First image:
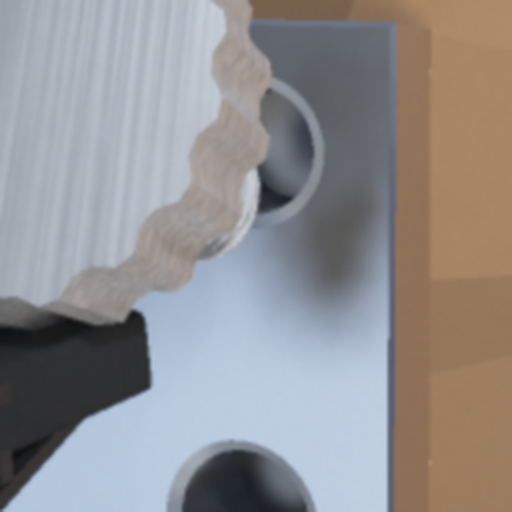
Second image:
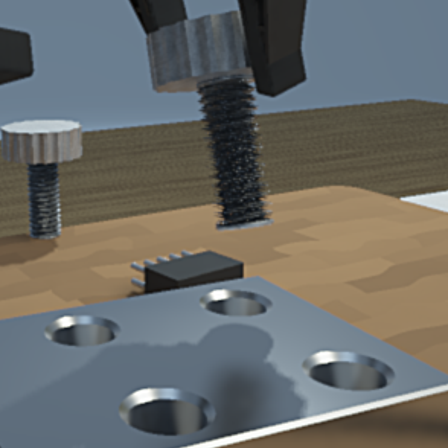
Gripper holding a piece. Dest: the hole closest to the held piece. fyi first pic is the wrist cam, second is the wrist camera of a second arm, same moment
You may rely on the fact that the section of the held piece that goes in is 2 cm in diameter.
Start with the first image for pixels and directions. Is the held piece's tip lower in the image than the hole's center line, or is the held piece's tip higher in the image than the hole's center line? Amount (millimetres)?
4.6 mm lower

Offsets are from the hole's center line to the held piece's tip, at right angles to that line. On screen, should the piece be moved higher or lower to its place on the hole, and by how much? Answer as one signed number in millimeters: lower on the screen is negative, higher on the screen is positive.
+4.6 mm

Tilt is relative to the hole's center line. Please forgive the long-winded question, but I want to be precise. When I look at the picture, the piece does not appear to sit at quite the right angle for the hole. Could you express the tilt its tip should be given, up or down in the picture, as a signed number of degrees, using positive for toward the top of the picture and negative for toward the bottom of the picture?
+14.8°

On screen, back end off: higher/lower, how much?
Higher, 14.8°

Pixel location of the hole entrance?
(247,150)

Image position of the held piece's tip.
(194,194)

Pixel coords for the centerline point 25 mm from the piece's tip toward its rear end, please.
(136,157)

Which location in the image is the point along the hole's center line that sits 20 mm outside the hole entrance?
(211,157)

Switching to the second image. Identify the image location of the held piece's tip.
(244,226)

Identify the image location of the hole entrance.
(235,302)

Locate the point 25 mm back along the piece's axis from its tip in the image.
(234,152)

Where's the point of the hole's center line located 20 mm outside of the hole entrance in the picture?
(236,247)

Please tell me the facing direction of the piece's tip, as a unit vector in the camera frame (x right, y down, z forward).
[0.13, 0.99, -0.03]

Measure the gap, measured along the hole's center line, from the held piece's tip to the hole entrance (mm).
28.5

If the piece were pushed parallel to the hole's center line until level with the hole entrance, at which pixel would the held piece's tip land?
(243,307)

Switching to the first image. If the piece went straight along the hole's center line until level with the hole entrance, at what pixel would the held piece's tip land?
(248,180)
